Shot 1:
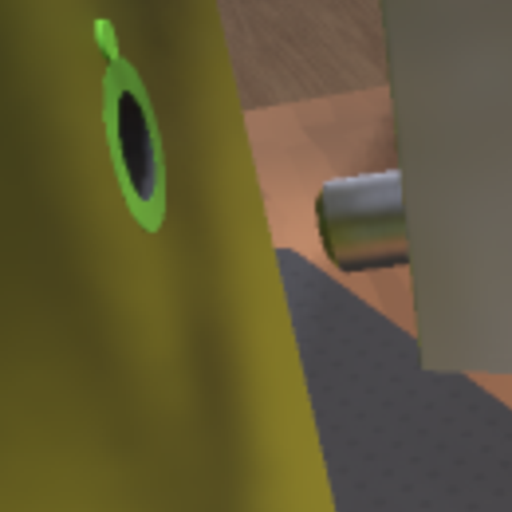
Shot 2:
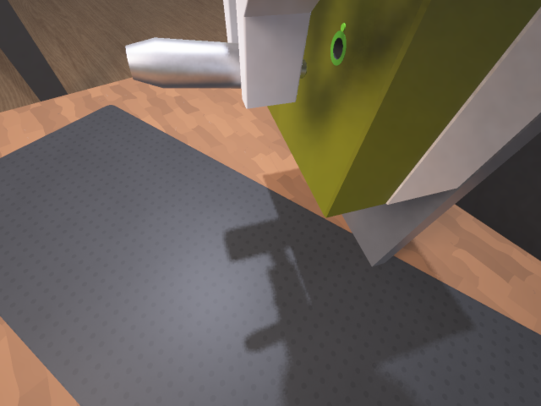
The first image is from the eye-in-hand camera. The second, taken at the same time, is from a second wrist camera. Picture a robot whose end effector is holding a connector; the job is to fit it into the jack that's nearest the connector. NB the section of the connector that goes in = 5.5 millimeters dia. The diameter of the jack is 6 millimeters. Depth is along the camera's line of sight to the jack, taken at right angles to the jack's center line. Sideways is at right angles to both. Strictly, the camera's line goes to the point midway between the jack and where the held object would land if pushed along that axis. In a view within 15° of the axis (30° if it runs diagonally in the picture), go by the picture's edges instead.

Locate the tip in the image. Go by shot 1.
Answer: (324, 229)

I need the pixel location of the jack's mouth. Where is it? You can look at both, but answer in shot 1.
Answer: (136, 147)

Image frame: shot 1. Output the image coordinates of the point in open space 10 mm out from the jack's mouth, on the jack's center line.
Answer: (293, 146)

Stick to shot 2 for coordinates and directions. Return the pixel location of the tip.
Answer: (304, 69)

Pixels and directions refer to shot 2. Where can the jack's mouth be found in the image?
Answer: (337, 48)

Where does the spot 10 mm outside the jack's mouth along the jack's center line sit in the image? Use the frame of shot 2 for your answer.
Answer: (309, 50)

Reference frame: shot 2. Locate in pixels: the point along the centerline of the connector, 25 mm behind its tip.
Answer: (230, 66)

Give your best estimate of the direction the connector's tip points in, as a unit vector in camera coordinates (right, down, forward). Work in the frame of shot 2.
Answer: [0.93, -0.16, 0.33]

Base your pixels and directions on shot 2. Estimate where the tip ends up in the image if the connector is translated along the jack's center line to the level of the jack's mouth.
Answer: (333, 66)

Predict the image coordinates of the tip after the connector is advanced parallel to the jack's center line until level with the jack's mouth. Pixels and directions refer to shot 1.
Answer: (164, 230)

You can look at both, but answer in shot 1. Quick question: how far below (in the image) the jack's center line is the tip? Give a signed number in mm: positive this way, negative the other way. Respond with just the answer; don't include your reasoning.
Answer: +4.7

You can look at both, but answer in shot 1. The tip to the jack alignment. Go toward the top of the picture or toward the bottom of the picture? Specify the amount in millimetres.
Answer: Up, 4.7 mm

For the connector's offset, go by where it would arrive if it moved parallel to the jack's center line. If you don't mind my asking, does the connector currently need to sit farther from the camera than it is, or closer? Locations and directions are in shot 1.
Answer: closer

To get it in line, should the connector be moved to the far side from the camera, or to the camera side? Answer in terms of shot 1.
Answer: To the camera side, 2.6 mm.

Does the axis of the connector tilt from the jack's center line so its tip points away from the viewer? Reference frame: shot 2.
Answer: Yes

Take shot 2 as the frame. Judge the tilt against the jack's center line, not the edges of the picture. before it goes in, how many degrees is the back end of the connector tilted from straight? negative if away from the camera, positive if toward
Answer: +4.3°

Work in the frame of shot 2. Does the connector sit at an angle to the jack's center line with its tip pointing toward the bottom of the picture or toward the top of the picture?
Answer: Down

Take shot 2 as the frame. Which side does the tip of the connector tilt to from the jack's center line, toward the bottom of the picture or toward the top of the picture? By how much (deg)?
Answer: Down, 5.0°

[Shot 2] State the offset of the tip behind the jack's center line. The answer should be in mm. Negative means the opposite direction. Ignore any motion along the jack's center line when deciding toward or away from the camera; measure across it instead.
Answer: +1.8
